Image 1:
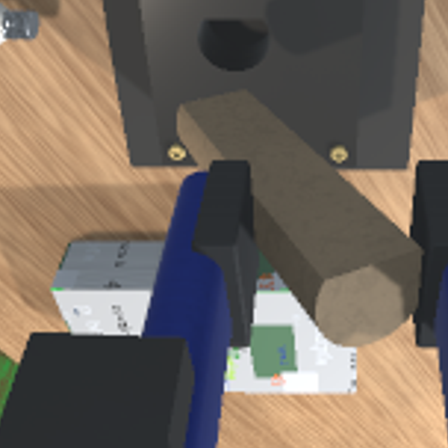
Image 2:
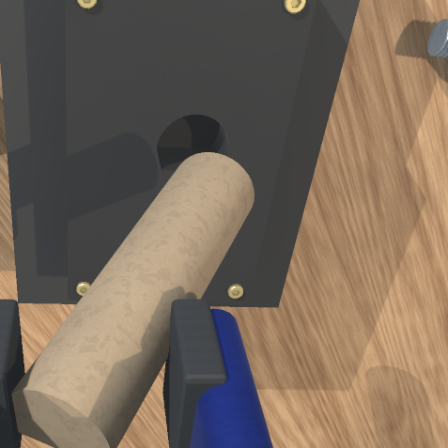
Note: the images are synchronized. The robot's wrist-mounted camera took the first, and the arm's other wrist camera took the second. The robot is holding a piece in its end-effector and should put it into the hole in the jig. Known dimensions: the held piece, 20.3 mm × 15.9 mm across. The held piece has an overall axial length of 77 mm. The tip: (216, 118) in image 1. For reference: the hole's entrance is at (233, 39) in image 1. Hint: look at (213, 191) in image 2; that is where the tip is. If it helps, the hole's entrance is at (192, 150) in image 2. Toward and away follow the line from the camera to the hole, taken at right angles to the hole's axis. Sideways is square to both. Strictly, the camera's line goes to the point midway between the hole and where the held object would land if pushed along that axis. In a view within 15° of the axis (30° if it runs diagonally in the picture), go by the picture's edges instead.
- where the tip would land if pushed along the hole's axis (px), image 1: (233, 53)
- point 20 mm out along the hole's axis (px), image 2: (201, 181)

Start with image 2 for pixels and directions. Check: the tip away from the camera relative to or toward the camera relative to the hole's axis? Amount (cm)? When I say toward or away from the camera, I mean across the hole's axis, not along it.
toward, 0.4 cm

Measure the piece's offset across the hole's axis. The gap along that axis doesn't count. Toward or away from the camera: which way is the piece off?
Toward the camera

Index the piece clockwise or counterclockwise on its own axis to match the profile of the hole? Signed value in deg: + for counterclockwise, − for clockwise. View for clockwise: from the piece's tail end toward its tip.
-1

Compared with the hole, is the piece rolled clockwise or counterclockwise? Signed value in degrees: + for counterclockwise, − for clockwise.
+1
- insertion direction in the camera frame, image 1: [0.00, -0.65, 0.76]
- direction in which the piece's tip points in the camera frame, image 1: [-0.45, -0.46, 0.76]
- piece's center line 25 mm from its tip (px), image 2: (173, 251)
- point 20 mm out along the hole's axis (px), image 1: (223, 72)
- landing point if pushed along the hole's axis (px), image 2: (194, 135)
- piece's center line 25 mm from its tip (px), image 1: (252, 158)

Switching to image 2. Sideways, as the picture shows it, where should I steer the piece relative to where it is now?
Further left

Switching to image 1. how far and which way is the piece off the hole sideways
1 mm right

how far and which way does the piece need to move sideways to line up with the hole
1 mm left
